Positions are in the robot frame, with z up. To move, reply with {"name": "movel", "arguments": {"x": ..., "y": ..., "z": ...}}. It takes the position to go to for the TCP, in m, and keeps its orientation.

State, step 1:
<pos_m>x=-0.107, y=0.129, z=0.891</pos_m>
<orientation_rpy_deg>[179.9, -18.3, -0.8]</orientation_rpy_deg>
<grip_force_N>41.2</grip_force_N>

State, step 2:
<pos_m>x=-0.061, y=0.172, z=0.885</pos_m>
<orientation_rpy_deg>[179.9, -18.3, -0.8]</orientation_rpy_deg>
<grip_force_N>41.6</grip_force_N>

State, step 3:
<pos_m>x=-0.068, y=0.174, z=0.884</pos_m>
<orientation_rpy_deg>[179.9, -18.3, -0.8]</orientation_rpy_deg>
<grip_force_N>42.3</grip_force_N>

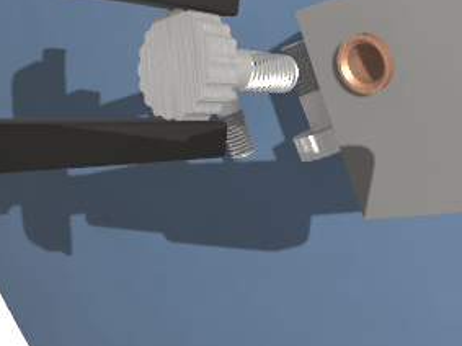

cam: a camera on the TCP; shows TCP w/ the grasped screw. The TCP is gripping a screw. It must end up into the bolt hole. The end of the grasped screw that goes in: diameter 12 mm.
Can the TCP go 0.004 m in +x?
{"name": "movel", "arguments": {"x": -0.064, "y": 0.174, "z": 0.884}}
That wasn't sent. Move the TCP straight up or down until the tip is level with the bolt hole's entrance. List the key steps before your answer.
Now at x=-0.068, y=0.174, z=0.884
Move by x=0.000, y=0.000, z=-0.017
x: -0.068 + 0.000 = -0.068
y: 0.174 + 0.000 = 0.174
z: 0.884 - 0.017 = 0.867
So: {"name": "movel", "arguments": {"x": -0.068, "y": 0.174, "z": 0.867}}
